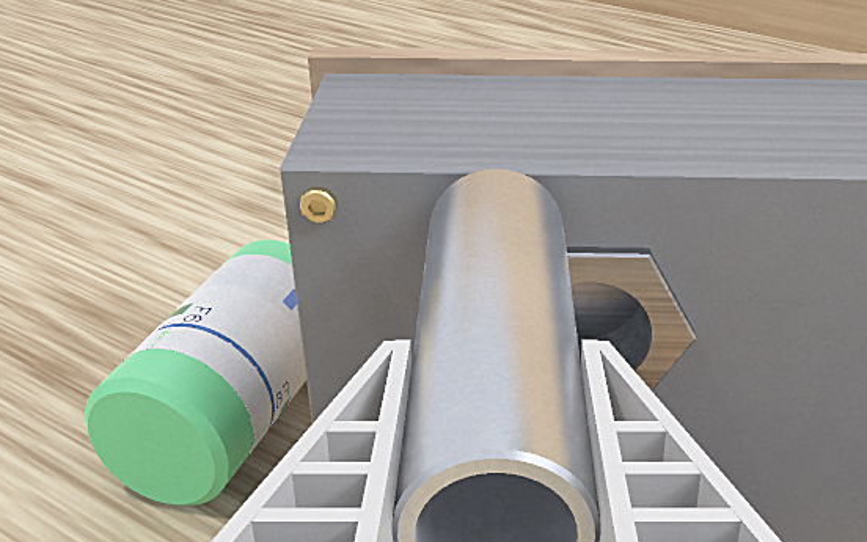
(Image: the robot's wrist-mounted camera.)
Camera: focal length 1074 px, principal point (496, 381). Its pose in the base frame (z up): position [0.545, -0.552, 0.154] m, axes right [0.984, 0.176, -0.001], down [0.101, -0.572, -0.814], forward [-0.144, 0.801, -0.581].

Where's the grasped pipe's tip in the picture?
(496, 232)
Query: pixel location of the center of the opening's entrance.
(587, 337)
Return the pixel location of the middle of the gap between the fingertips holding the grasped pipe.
(496, 365)
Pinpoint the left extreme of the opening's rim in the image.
(524, 337)
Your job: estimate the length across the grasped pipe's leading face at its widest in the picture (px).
134
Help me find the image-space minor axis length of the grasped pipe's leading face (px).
122
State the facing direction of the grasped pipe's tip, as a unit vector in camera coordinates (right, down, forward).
[0.00, -0.54, 0.84]
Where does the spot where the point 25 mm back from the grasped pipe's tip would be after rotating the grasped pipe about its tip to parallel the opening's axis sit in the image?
(489, 321)
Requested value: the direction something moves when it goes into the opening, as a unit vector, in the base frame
[-0.14, 0.99, 0.00]
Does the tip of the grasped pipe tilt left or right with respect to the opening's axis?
left
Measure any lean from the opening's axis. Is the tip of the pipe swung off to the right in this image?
No.
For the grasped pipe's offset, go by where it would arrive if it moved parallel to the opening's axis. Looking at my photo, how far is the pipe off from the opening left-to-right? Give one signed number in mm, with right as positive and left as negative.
-14.3 mm
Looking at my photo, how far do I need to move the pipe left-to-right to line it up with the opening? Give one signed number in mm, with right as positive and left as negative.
+14.3 mm
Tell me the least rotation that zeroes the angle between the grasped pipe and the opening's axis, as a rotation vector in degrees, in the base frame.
[3, 0, -2]
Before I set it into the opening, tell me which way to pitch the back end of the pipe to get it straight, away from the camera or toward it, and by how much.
Away from the camera by 3°
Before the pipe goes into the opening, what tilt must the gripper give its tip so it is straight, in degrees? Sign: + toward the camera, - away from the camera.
+3°
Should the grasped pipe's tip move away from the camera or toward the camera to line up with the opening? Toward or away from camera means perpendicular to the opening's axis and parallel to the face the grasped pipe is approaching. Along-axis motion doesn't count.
away
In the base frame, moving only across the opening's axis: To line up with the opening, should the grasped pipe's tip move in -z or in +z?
-z
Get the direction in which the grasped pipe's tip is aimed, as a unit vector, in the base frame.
[-0.18, 0.98, -0.05]
